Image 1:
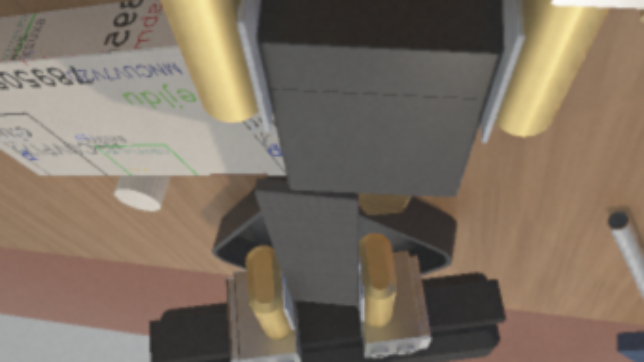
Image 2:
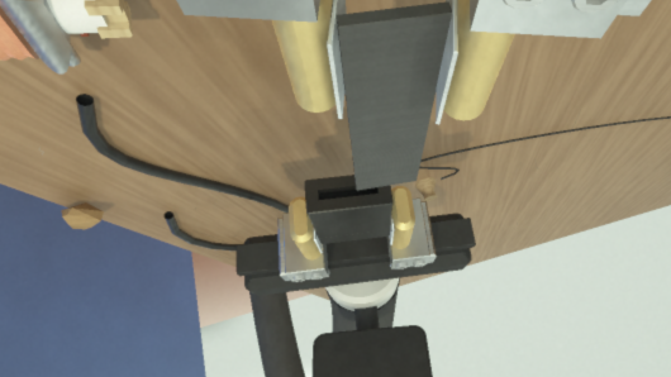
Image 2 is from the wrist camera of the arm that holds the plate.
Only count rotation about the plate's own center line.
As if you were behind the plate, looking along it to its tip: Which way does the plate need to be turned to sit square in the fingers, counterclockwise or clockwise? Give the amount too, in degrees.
Clockwise, 13°
